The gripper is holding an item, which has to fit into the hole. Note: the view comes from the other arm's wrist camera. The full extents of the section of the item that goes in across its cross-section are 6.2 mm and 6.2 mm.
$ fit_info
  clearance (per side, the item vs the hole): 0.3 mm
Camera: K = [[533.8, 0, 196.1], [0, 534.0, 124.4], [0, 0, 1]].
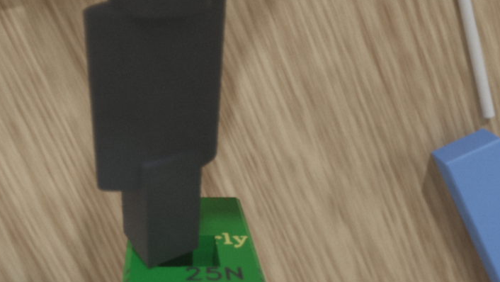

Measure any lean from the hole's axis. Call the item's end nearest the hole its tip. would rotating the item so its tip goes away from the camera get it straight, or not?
no

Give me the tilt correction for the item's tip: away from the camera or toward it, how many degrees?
Toward the camera, 13°

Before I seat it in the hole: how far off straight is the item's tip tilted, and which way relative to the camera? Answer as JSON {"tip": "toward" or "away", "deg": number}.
{"tip": "away", "deg": 13}

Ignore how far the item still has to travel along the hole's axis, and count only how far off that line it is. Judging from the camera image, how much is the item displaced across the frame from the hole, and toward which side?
3.1 mm toward the left

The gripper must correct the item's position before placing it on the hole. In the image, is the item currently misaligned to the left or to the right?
To the left

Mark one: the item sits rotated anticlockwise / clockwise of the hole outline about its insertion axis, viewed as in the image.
anticlockwise

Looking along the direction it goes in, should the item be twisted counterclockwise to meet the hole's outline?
No.

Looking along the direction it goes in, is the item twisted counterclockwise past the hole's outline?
Yes.
